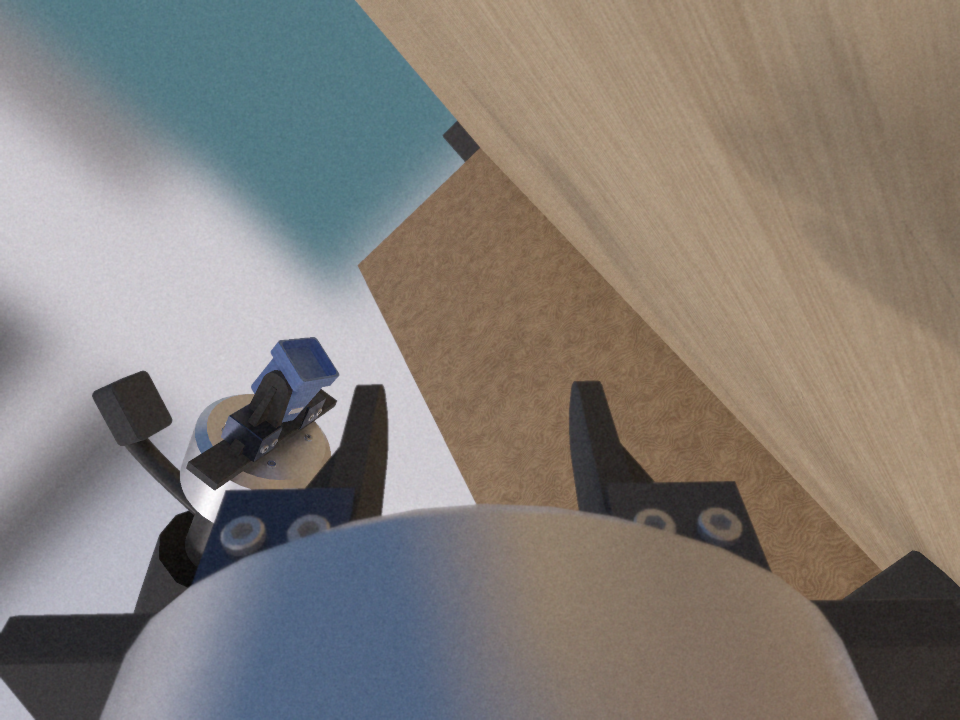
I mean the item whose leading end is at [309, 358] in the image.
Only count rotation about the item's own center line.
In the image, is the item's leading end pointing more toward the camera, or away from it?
Toward
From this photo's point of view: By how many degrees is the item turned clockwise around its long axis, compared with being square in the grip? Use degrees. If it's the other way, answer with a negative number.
17
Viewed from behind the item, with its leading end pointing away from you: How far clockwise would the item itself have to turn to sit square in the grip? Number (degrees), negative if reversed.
17
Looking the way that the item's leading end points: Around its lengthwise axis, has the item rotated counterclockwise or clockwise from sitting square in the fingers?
Counterclockwise
